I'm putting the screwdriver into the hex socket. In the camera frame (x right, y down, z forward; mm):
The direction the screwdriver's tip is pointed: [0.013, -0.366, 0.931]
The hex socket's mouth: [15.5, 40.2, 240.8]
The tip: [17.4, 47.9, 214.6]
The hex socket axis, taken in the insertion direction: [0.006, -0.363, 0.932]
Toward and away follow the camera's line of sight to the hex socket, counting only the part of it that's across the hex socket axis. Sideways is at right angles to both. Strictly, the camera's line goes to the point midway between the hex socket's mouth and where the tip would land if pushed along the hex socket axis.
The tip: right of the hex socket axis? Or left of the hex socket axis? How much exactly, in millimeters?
Right, 2.3 mm
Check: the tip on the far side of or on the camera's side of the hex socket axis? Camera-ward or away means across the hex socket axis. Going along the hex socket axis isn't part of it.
Camera's side
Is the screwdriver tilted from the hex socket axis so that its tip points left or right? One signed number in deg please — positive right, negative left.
0
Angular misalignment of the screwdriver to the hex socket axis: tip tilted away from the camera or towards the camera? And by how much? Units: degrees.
0 deg
